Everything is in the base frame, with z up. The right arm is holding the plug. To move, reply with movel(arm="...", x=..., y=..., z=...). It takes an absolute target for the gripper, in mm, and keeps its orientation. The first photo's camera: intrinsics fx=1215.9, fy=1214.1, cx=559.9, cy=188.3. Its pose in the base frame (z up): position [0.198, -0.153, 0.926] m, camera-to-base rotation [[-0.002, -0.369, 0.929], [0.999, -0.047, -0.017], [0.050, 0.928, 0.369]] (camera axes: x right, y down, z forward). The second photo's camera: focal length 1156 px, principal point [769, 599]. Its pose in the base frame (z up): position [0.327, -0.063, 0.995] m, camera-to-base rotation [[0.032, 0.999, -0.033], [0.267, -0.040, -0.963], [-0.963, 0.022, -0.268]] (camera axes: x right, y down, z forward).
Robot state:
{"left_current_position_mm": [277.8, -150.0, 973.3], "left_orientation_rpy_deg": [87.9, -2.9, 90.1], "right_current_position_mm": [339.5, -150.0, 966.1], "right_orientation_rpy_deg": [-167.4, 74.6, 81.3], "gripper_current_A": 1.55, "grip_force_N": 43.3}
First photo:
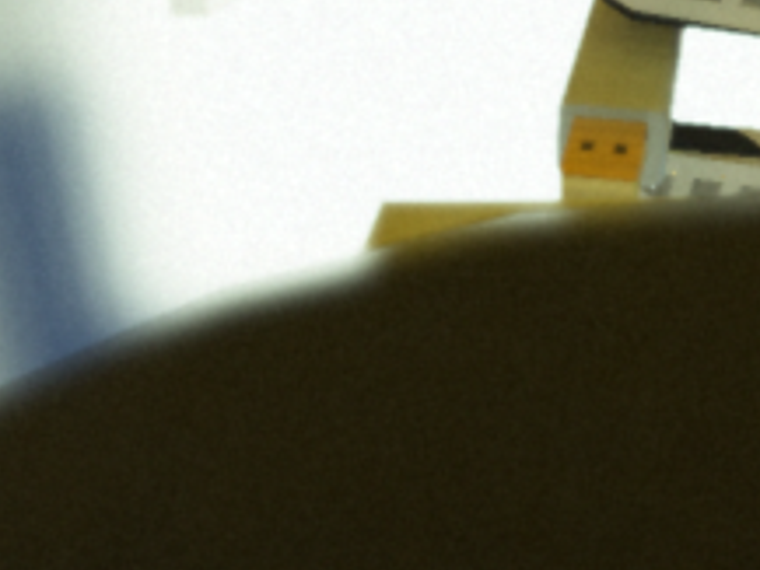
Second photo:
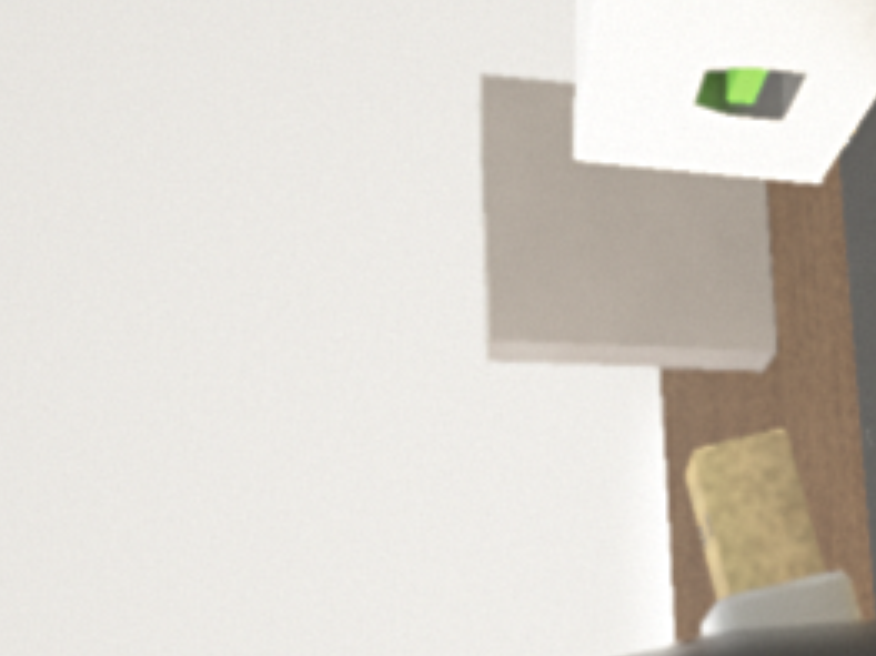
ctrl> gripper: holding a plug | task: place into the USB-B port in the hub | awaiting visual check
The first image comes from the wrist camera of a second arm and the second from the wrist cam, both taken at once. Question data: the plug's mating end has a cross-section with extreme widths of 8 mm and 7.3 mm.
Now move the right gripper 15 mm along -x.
movel(arm="right", x=324.5, y=-150.0, z=966.1)
